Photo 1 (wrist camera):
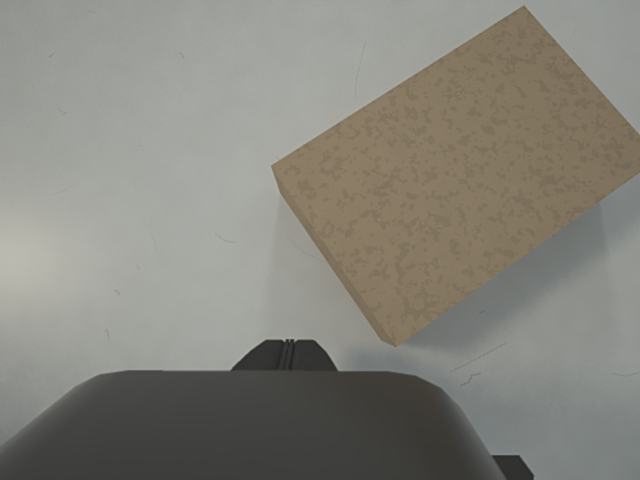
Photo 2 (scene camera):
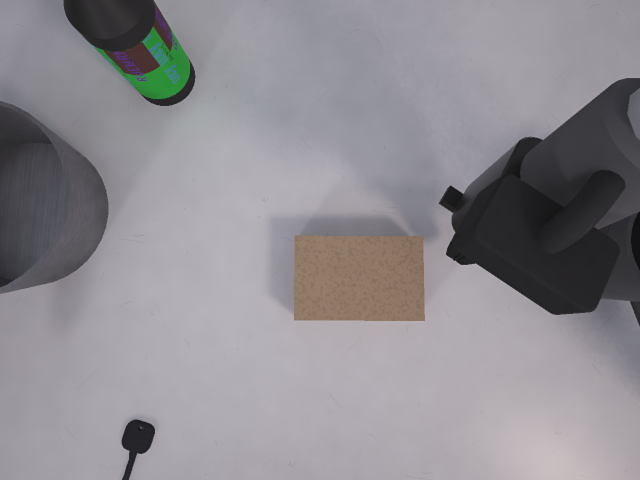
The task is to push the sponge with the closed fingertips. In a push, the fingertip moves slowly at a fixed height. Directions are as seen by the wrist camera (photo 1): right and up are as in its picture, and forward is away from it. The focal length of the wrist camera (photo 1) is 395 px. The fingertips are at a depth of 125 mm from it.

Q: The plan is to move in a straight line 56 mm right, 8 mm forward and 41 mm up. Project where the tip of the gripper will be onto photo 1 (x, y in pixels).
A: (459, 233)

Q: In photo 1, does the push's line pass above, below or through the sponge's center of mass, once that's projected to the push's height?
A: Below it

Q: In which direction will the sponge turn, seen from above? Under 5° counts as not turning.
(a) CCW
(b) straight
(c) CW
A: a

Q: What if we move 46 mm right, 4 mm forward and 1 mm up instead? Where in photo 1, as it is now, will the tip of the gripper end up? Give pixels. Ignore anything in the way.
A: (433, 355)

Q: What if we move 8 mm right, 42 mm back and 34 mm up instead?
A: (314, 264)
